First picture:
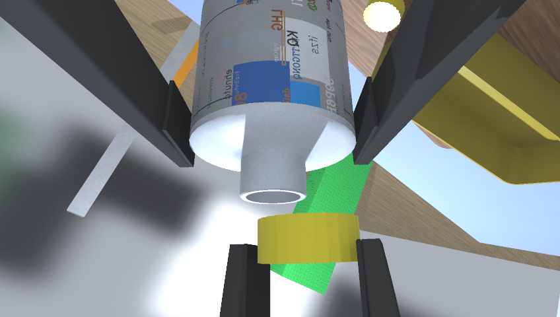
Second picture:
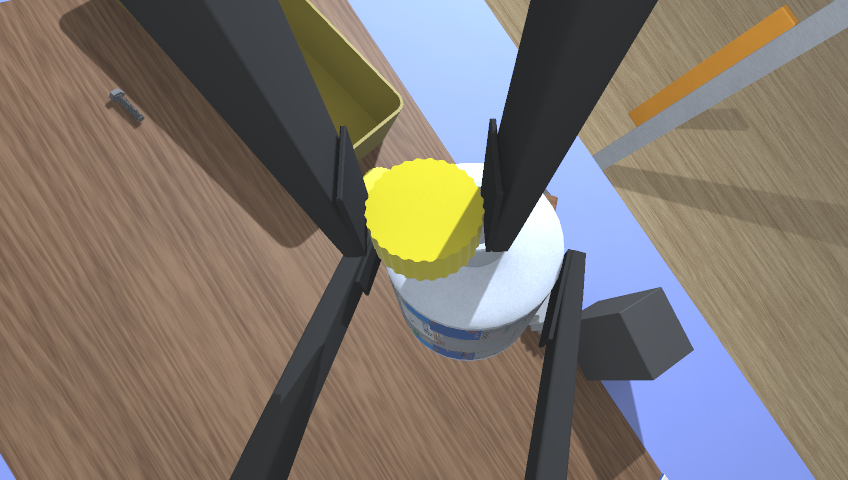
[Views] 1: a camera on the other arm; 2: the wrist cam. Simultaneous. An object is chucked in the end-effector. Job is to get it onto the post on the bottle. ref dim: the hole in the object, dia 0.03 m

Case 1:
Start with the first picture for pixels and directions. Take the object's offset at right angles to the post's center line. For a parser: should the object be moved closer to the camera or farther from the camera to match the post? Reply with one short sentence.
It should be moved farther from the camera.

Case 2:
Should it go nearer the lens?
No

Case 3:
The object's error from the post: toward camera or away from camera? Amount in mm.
Toward camera, 15.3 mm.

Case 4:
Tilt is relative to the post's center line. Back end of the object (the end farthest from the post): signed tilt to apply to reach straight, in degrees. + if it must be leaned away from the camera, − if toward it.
-2°

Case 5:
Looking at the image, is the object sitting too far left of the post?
No
